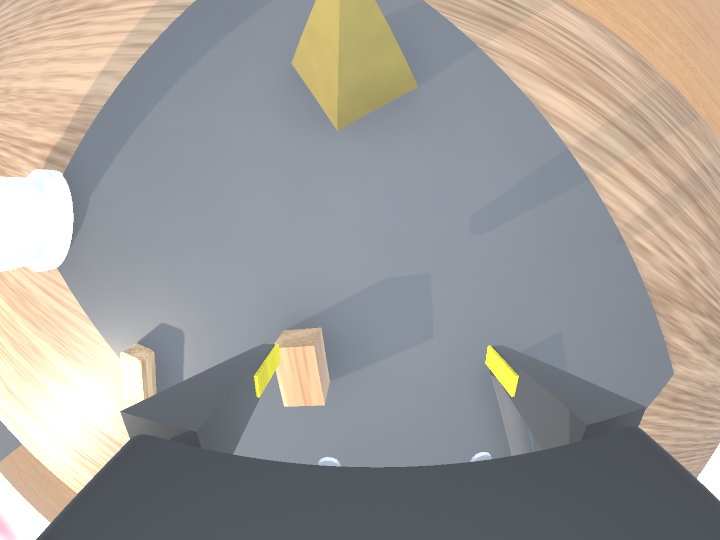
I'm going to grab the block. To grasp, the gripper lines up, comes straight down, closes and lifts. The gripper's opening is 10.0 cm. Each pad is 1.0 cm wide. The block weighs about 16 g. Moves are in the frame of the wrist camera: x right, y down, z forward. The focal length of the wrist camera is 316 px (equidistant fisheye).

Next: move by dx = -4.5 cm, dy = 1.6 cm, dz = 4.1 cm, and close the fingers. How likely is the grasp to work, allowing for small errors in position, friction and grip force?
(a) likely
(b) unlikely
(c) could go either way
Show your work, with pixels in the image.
Open fingertips: [229, 357] and [387, 365]
Their height above the table: 1.0 cm
Way in: clear.
The fingers overlap it by 2.0 cm from their tips.
Width at the pads: 2.4 cm
Once gripped, the pads press on it about 5° from head-on.
Weight: about 16 g
Center of mass: [302, 366], 0.1 cm horizontally from the middle of where it's gripped
The pads can hold that.
Answer: a

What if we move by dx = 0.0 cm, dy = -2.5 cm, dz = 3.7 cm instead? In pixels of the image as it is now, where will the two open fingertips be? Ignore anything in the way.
[294, 295] and [464, 297]

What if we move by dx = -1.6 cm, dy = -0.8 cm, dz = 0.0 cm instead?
[247, 336] and [456, 341]

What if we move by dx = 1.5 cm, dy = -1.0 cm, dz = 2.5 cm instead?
[317, 325] and [494, 325]

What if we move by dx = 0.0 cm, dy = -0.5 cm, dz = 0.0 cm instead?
[279, 344] and [486, 345]

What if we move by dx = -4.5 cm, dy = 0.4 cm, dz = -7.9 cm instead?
[89, 412] and [433, 464]

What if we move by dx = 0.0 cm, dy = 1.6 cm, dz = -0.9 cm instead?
[277, 389] and [490, 390]

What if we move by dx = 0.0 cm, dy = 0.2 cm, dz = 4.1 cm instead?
[296, 339] and [460, 341]
